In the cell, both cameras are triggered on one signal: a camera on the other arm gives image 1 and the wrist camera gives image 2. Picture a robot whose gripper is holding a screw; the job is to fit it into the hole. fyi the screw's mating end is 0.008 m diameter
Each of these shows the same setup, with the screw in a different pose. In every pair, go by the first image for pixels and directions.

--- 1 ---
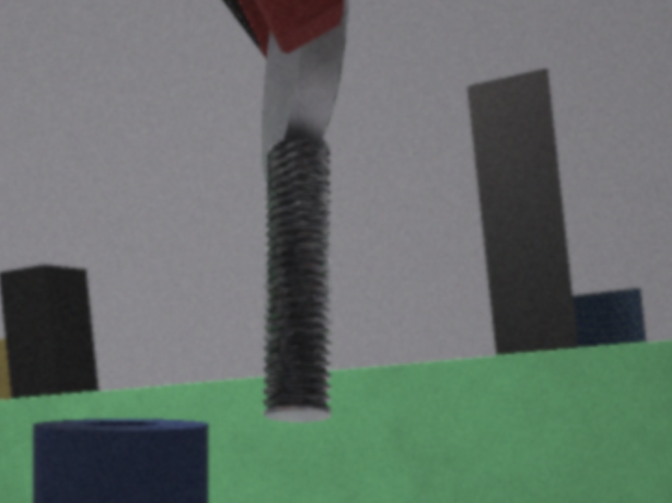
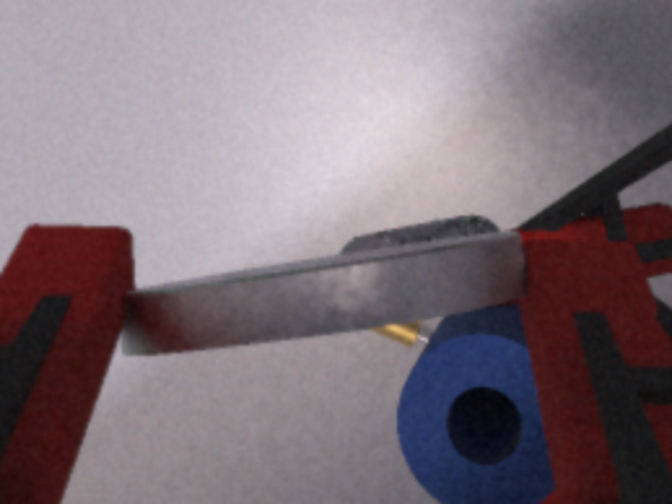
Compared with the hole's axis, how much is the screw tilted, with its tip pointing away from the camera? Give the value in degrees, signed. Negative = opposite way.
-13
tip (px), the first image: (297, 416)
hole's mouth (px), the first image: (121, 423)
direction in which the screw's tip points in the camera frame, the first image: [-0.05, 0.97, -0.24]

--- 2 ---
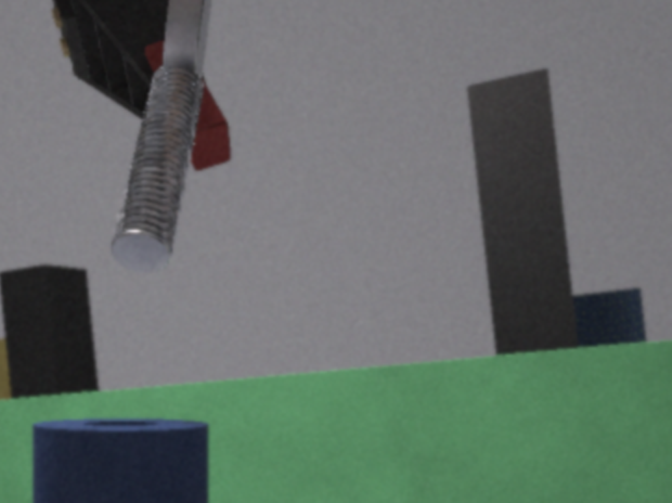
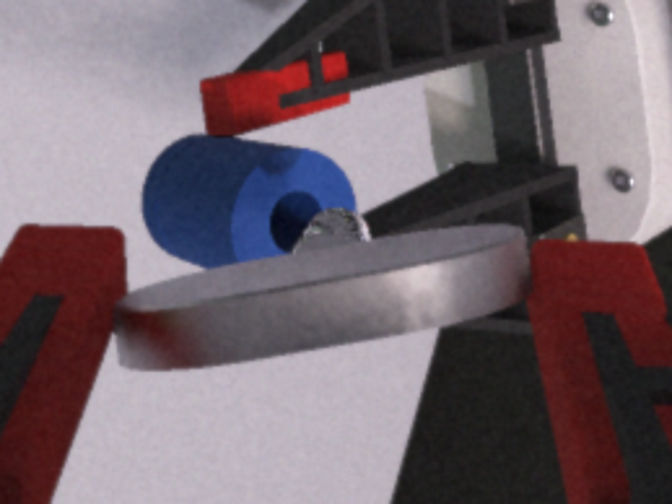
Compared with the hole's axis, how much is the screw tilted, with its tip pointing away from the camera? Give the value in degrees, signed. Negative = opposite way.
-33
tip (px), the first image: (140, 254)
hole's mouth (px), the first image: (121, 423)
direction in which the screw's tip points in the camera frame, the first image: [-0.16, 0.82, -0.56]

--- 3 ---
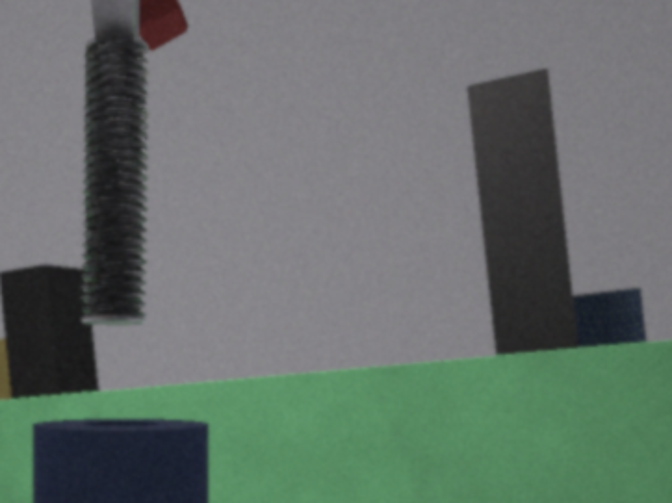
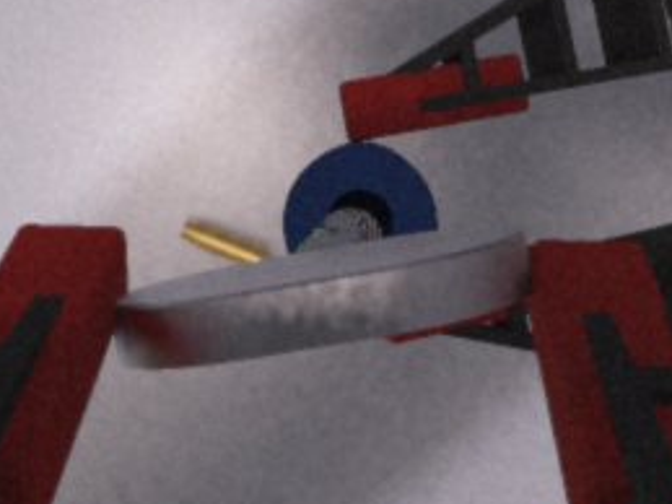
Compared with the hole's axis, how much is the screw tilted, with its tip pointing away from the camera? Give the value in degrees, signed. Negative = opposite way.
-2
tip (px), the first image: (113, 322)
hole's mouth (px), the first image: (121, 423)
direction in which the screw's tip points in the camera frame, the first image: [-0.01, 1.00, -0.05]
